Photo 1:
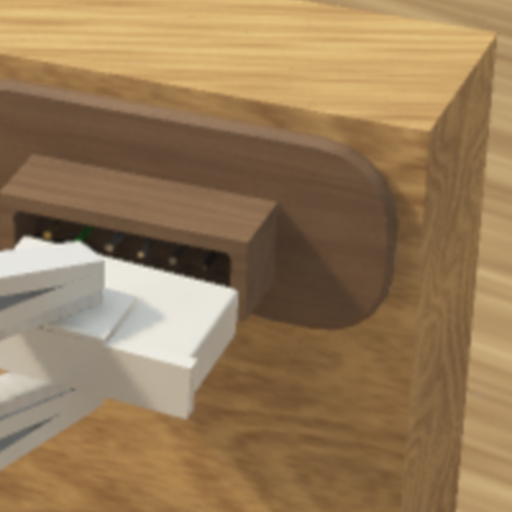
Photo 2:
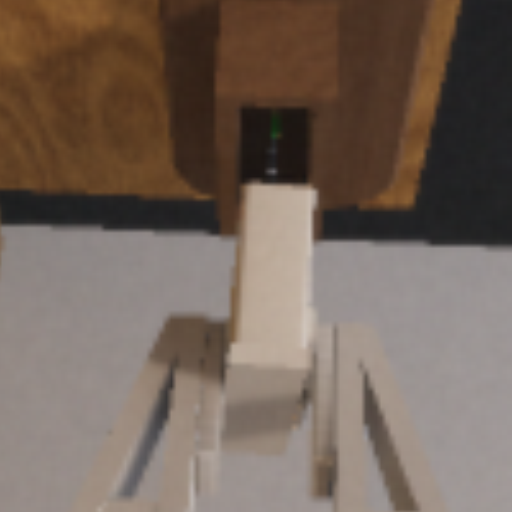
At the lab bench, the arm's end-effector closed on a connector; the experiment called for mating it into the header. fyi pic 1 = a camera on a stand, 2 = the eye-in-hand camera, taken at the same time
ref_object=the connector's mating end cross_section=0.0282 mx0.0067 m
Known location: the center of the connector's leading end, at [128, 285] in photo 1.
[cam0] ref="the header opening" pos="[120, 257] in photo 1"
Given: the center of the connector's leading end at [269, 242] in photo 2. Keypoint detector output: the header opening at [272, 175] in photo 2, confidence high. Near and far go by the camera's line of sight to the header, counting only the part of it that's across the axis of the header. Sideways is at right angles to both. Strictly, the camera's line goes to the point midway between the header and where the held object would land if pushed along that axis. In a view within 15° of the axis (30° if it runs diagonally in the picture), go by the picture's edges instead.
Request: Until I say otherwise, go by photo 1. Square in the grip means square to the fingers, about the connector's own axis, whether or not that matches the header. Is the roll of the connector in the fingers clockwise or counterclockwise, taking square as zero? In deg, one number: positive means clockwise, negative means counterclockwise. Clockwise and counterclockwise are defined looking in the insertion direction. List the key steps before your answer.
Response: Across its leading end, its midline runs from [22, 258] to [237, 313]
Square in the fingers, that would run from [22, 263] to [237, 307]
So it's rolled about 3° clockwise
Answer: 3
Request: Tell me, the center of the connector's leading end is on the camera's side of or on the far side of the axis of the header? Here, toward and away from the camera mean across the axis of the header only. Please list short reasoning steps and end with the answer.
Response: Photo 1: leading end at [128, 285], header at [120, 257]
Photo 2: leading end at [269, 242], header at [272, 175]
Let g be the gap along the axis, d the offset away from photo 1's camera, and s the offset to the right in photo 1
s ≈ 2.9 mm
In photo 1 it looks 2.1 mm out along the axis: 0.6 g + 0.8 d = 2.1
In photo 2 it looks 6.9 mm out along the axis: 0.9 g - 0.23 d + 0.38 s = 6.9
Solving: g = 6.0 mm, d = -1.9 mm
Answer: Camera's side
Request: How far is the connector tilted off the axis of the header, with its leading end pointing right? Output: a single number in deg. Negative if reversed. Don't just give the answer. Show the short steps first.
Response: Leading end at [128, 285]
10 mm back along its center line: [97, 326]
If it were straight, that would be at [97, 325]
The difference has a component of 1.0 px right
At about 8.34 px/mm, that's 1.0 / 8.34 = 0.1 mm
Its rear end leans asin(0.1 / 10) = 1° that way, so its leading end points left
Answer: -1
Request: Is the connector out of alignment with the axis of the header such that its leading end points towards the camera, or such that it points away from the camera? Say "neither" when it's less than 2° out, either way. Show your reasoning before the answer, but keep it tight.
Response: Leading end at [128, 285]
10 mm back along its center line: [97, 326]
If it were straight, that would be at [97, 325]
The difference has a component of 0.7 px away from the camera
At about 6.62 px/mm, that's 0.7 / 6.62 = 0.1 mm
Its rear end leans asin(0.1 / 10) = 1° that way, so its leading end points towards the camera
Answer: neither
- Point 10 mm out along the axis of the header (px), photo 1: [89, 295]
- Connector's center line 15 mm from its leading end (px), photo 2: [260, 380]
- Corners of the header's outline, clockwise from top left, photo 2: [235, 105], [314, 109], [303, 234], [236, 231]
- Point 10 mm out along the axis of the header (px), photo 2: [267, 265]
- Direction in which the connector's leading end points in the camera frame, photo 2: [0.05, -0.90, 0.42]
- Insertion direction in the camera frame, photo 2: [0.03, -0.90, 0.43]
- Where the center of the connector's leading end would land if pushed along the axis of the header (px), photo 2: [272, 190]
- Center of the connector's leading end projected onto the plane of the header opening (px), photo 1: [146, 262]
